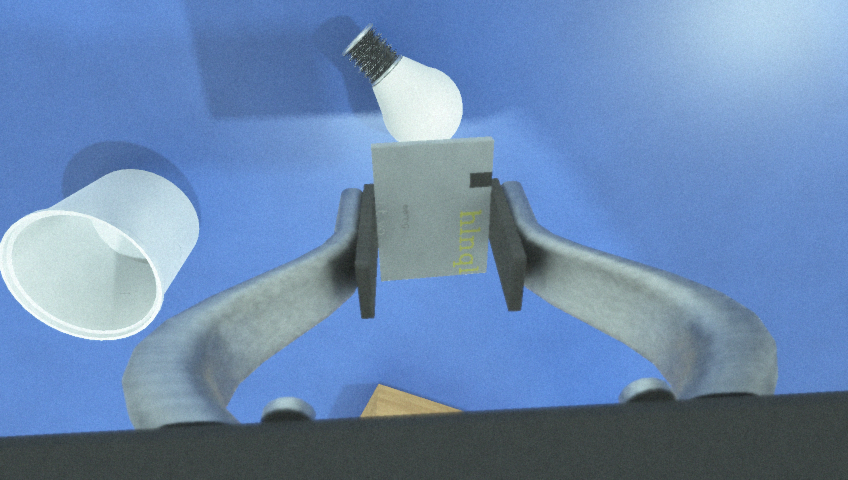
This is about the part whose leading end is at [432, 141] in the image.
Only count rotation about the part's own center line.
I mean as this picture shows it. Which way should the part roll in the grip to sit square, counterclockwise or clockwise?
clockwise
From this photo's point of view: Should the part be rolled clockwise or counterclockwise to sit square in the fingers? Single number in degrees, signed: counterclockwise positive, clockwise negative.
-4
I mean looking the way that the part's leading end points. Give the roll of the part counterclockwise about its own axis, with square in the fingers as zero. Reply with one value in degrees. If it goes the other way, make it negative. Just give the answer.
-4
